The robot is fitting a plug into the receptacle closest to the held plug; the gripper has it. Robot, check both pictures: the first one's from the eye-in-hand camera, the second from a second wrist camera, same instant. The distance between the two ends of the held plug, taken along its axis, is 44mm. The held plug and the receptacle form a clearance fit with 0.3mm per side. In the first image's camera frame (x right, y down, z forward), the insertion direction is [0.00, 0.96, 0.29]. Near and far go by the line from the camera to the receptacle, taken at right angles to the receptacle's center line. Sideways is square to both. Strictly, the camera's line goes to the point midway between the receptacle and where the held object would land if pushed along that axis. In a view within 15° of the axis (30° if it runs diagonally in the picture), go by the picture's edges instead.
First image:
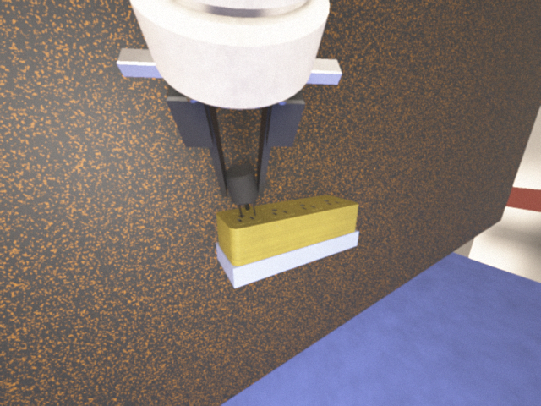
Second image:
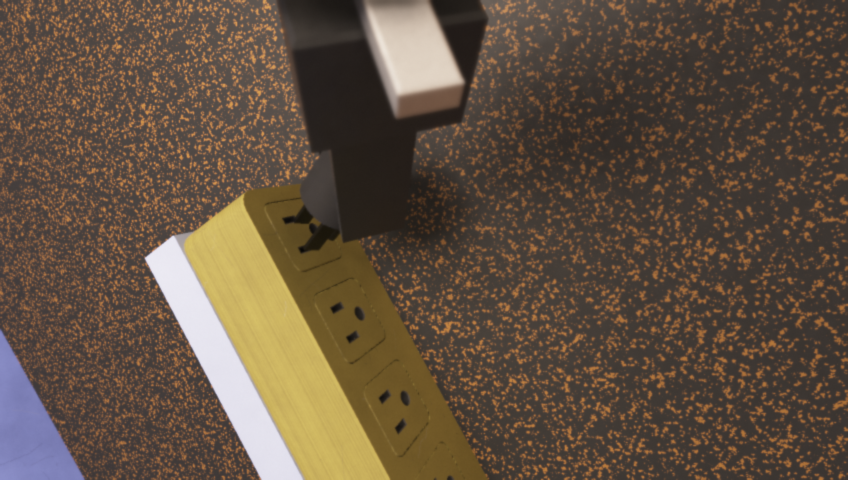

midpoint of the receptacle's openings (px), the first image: (243, 217)
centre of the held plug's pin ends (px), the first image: (248, 212)
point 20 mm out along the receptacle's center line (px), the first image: (243, 197)
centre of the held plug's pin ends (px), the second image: (317, 236)
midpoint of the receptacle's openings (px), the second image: (305, 232)
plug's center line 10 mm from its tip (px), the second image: (329, 220)
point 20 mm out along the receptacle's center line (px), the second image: (341, 208)
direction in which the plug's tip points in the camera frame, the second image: [-0.58, 0.59, 0.56]
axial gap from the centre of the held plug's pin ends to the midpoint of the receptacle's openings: 5 mm
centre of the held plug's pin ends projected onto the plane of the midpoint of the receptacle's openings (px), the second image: (308, 242)
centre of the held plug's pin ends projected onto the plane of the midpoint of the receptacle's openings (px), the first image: (248, 217)

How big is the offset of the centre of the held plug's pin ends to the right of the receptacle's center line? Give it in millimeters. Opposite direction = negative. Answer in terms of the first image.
+4

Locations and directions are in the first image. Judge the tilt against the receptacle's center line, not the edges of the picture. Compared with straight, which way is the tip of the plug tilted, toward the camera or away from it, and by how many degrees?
Away from the camera, 14.5°

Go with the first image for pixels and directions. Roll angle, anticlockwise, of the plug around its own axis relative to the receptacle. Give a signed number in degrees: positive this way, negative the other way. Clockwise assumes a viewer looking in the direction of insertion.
-21.2

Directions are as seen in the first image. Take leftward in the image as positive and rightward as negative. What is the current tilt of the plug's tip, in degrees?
-8.4°
